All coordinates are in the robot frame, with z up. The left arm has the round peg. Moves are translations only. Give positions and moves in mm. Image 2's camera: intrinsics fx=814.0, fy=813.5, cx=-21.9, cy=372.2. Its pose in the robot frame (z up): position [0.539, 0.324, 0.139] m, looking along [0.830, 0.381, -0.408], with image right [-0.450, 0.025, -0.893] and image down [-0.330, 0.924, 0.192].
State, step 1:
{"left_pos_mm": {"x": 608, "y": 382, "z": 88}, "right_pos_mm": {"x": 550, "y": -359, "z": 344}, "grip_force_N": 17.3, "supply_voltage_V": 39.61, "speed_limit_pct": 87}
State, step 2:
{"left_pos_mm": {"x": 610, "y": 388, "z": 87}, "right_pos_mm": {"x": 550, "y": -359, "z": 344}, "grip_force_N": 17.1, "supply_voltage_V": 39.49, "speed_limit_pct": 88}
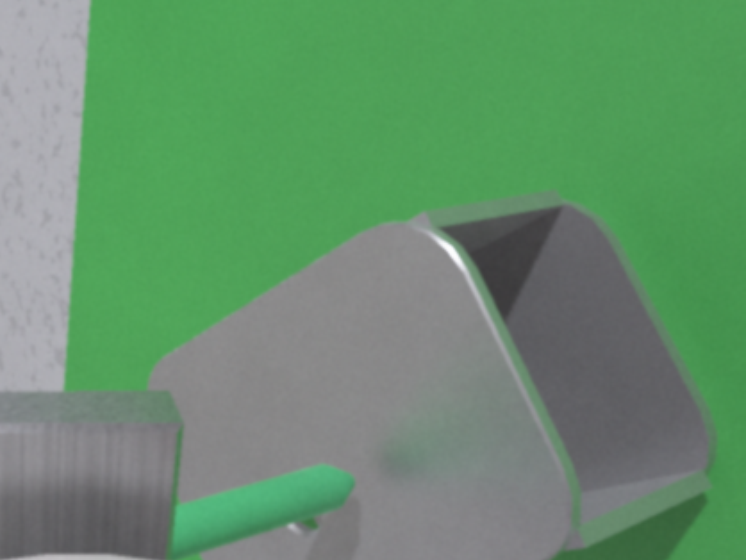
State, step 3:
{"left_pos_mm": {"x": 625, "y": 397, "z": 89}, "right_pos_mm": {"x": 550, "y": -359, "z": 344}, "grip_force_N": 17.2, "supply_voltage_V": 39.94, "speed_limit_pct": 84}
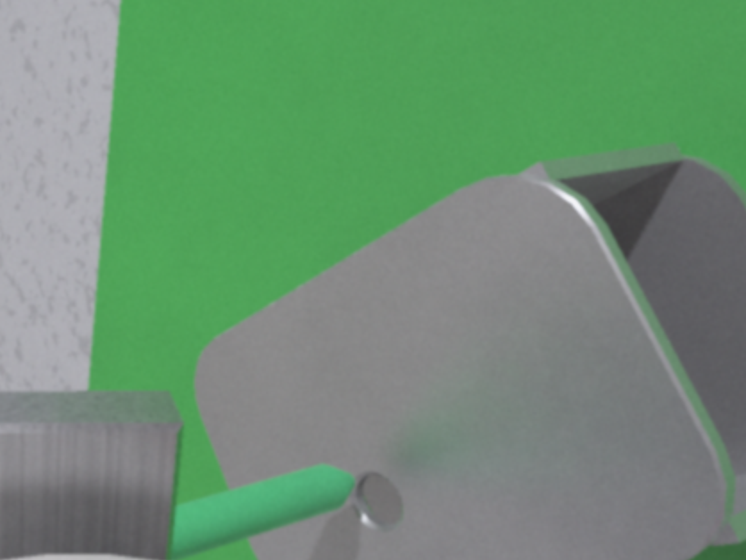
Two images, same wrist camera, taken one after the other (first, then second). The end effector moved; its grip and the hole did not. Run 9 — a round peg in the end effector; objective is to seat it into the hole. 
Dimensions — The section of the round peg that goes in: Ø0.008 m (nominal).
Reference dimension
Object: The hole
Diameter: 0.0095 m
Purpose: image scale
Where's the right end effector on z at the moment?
344
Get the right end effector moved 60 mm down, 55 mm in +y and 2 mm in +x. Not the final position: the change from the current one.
{"x": 2, "y": 55, "z": -60}
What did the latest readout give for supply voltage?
39.94 V
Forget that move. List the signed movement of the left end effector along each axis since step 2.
{"x": 15, "y": 9, "z": 2}
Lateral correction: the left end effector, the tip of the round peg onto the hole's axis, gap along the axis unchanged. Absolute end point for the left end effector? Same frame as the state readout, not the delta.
{"x": 623, "y": 402, "z": 89}
